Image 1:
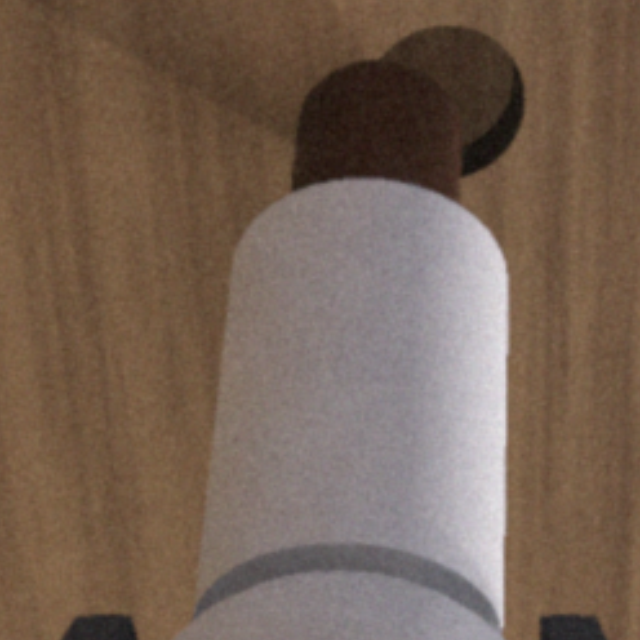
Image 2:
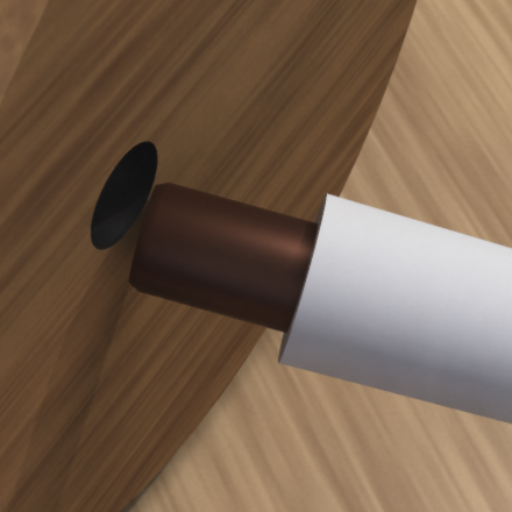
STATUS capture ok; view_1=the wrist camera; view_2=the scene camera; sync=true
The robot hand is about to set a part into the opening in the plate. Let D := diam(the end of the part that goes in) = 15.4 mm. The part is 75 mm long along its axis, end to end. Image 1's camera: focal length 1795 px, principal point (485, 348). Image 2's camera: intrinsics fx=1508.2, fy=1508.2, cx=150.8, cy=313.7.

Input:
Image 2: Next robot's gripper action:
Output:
Swing the part's rear end 12° down in the image and 17° toward the camera, pivoting on its tip. Move the part 3.4 mm up in the image and 5.6 mm toward the camera. Then guide it straight in.
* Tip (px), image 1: (380, 117)
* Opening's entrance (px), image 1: (445, 104)
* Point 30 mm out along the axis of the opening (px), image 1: (493, 228)
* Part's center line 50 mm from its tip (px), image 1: (354, 538)
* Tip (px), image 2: (142, 233)
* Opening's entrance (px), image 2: (124, 196)
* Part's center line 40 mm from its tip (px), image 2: (429, 313)
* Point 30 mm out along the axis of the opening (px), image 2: (321, 296)
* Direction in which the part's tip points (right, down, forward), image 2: [-0.96, -0.27, 0.04]
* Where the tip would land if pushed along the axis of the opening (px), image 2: (126, 225)
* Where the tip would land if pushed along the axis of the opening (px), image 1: (377, 108)
